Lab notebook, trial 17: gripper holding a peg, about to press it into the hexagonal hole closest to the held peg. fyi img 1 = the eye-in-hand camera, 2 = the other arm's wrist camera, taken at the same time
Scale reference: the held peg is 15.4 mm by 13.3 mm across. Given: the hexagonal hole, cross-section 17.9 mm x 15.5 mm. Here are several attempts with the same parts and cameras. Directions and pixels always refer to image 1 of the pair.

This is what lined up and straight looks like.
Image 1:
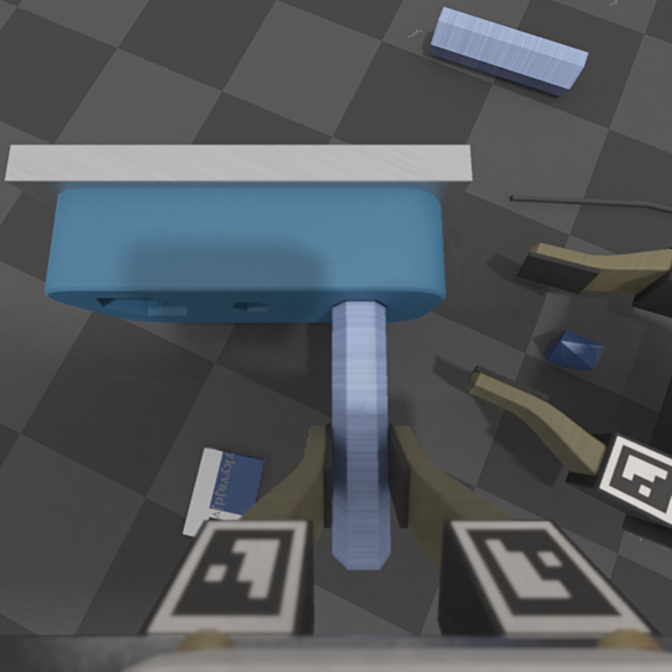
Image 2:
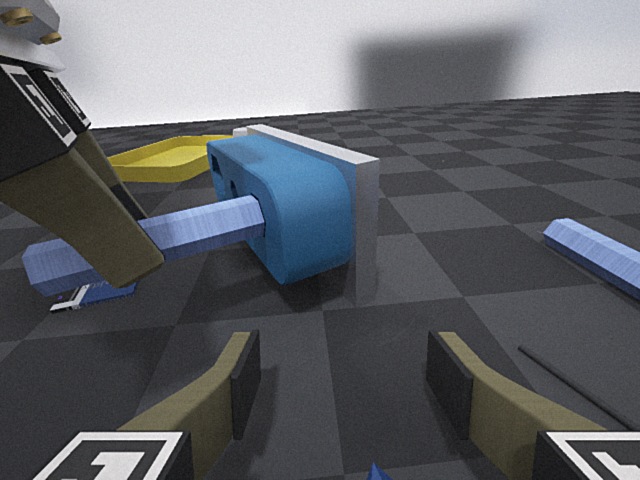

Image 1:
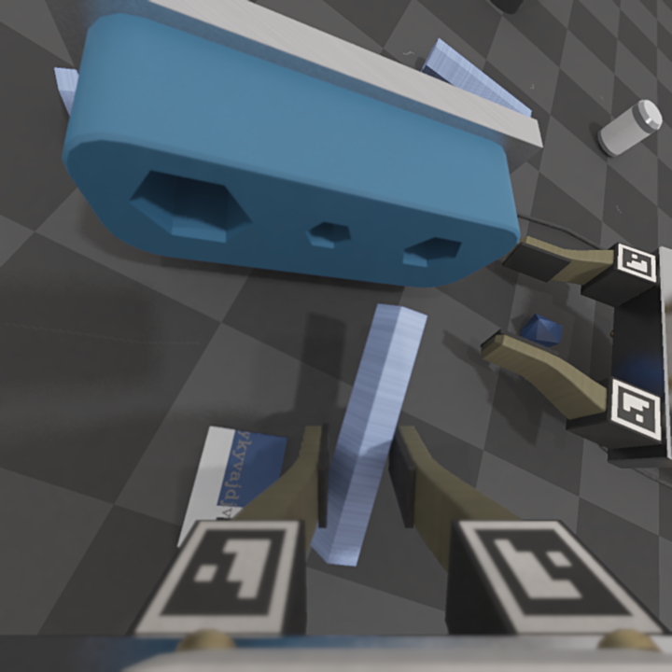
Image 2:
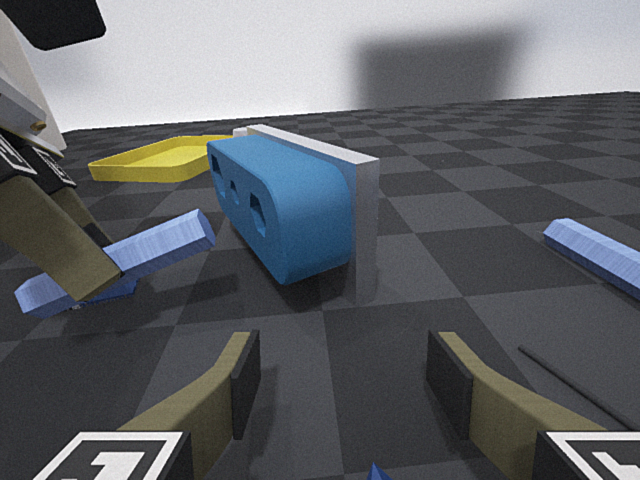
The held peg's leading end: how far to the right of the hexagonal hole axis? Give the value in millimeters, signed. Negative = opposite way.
-9
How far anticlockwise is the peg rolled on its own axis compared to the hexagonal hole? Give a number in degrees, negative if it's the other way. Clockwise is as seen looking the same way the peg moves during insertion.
3
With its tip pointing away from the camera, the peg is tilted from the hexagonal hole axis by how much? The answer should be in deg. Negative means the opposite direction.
-4
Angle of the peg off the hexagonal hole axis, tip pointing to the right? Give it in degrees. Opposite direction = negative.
20
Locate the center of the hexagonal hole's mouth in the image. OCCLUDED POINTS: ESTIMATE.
(430, 253)
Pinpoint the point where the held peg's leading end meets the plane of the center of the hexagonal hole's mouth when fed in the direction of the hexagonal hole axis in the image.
(397, 255)
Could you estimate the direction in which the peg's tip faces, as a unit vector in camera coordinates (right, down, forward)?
[0.29, -0.96, 0.04]
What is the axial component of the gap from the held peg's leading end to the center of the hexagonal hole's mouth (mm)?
18

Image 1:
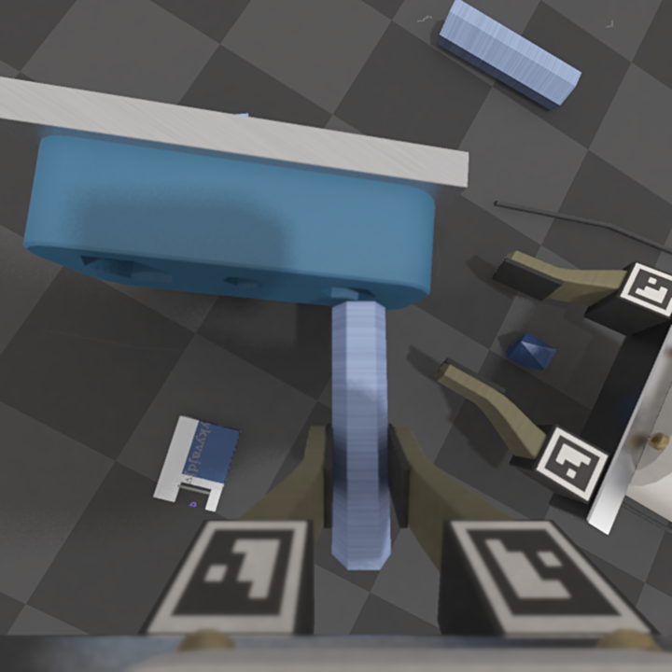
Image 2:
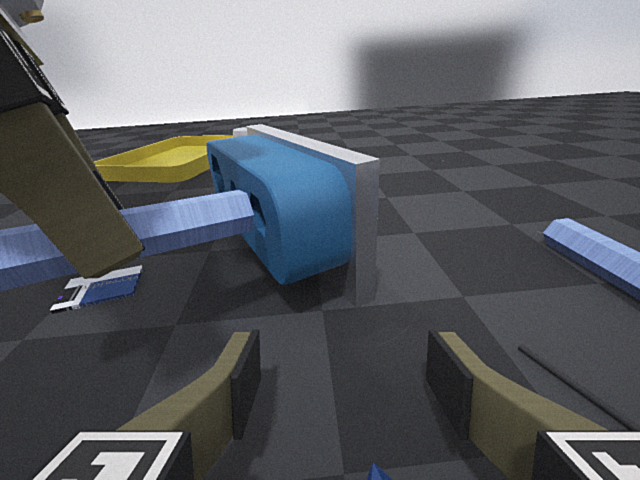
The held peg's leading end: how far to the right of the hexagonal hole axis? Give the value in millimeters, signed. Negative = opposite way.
4
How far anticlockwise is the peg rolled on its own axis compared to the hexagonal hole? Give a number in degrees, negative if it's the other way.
6
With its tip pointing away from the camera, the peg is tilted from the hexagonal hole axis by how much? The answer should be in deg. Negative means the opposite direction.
3
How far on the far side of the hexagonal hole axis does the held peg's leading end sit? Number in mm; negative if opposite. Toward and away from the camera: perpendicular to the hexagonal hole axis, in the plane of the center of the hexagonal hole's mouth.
-4
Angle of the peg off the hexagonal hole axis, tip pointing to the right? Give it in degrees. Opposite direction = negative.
-5
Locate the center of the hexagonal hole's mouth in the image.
(348, 293)
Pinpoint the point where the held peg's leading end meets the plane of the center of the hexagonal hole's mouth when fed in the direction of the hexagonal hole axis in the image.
(359, 291)
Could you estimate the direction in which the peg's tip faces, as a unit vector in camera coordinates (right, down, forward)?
[0.00, -0.99, 0.14]
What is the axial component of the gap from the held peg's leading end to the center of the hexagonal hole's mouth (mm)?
5

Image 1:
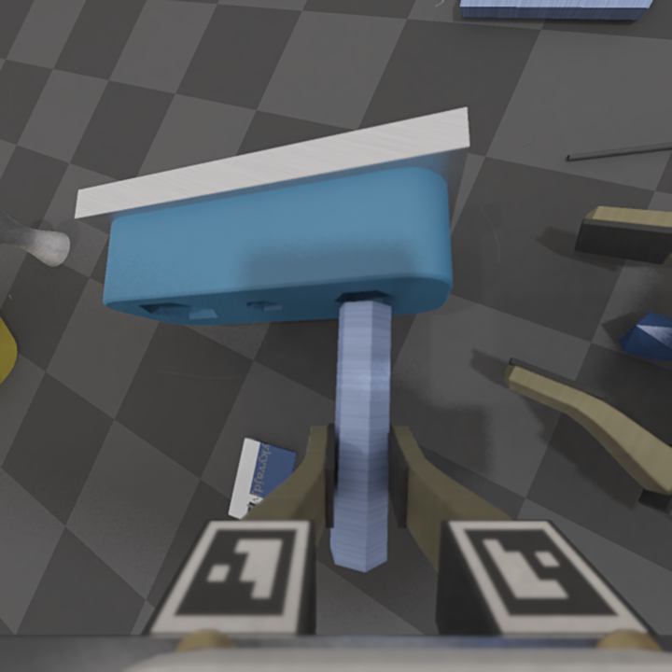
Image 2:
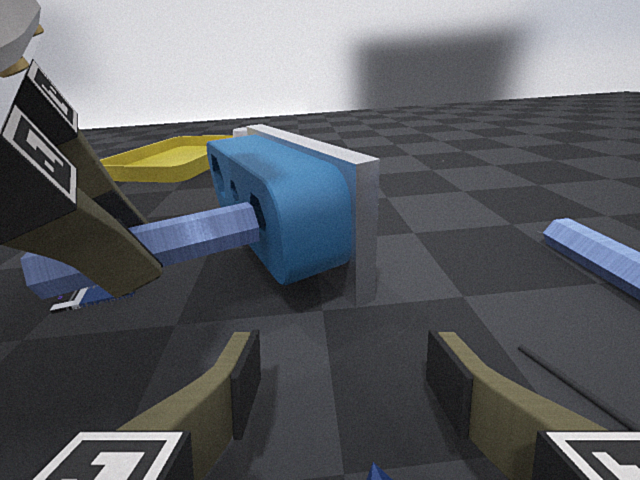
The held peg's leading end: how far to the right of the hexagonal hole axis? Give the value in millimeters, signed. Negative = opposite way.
0
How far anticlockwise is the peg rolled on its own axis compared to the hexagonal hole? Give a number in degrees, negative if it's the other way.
5
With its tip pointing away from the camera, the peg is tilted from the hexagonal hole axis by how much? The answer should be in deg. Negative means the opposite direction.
0
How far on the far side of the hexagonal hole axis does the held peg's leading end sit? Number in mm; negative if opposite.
2
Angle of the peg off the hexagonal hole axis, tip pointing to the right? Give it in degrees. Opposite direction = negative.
2
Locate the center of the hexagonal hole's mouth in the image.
(364, 299)
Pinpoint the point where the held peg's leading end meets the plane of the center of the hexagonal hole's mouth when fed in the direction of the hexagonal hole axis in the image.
(364, 301)
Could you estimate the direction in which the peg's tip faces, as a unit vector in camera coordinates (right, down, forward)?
[0.04, -0.99, 0.13]
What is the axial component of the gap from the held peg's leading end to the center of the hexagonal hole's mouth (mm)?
2

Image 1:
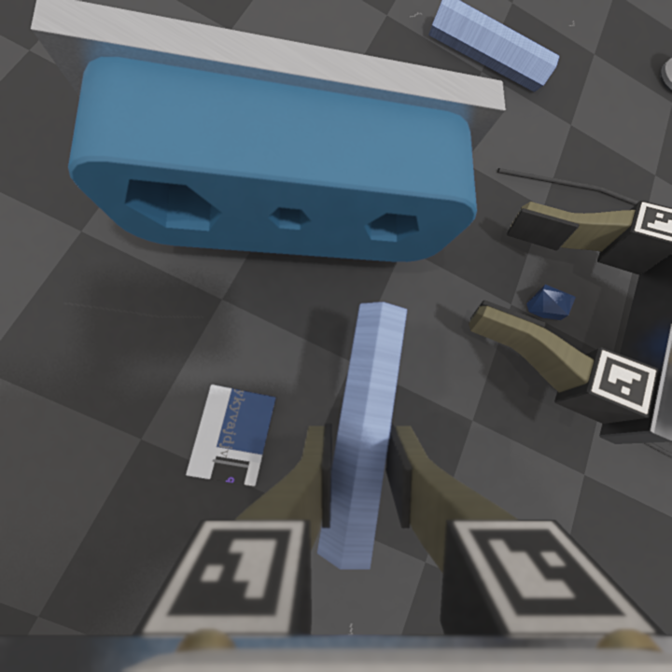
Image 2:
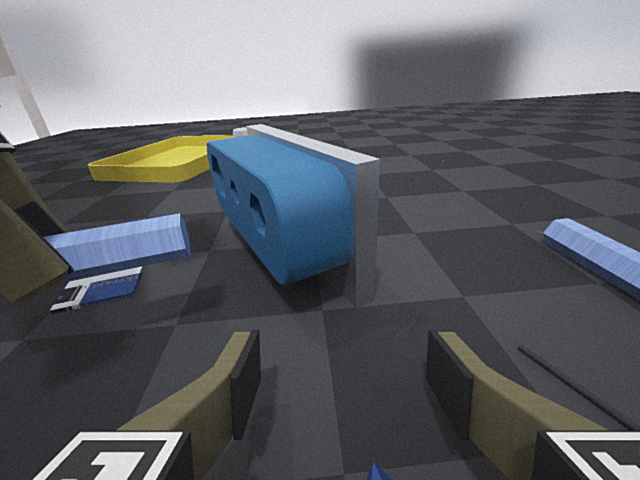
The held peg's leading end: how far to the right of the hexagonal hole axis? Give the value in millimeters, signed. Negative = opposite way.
-3
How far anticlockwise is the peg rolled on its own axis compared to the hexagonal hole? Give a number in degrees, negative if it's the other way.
-10
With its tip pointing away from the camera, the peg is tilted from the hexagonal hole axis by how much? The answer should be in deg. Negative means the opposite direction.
3
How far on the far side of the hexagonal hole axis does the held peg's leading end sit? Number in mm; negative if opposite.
1
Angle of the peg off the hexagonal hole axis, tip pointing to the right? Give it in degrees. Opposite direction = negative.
10
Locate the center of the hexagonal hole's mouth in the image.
(392, 228)
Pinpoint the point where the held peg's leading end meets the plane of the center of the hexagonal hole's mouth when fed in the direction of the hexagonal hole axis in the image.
(381, 231)
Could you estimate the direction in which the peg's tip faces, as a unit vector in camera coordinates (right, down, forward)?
[0.18, -0.97, 0.19]
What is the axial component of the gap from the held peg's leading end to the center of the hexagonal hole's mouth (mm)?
26

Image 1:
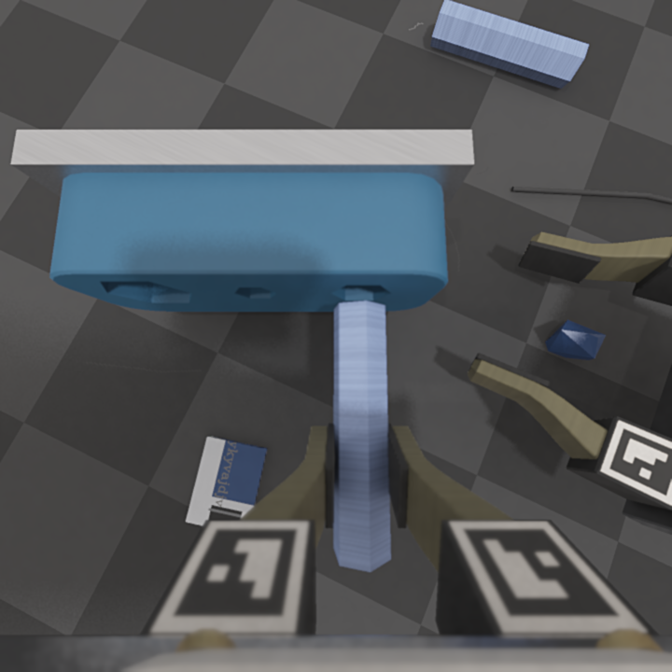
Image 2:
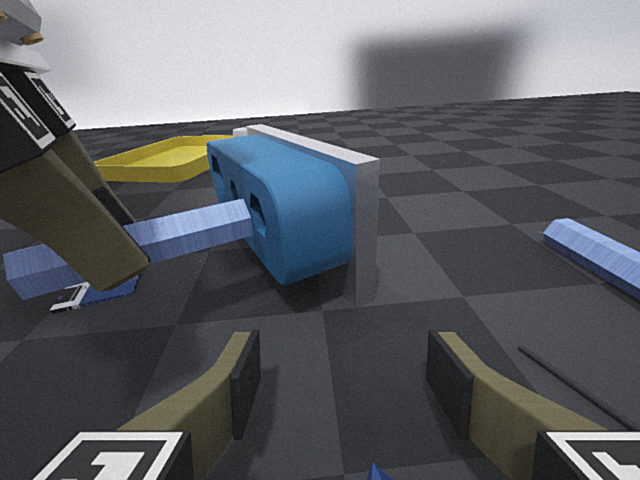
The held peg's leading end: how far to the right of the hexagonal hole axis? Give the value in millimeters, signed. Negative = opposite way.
-1
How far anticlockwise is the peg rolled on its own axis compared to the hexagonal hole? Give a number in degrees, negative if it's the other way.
19
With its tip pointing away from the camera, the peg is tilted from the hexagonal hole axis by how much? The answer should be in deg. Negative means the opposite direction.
0
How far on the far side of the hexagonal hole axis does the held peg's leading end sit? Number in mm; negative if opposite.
0
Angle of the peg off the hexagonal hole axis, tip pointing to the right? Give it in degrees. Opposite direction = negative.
0
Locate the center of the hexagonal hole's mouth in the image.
(361, 293)
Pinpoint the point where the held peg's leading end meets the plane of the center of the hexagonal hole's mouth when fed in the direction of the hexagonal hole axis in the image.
(358, 293)
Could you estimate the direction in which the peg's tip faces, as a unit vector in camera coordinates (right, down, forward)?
[0.00, -0.99, 0.14]
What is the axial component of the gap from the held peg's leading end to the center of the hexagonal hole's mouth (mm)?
4
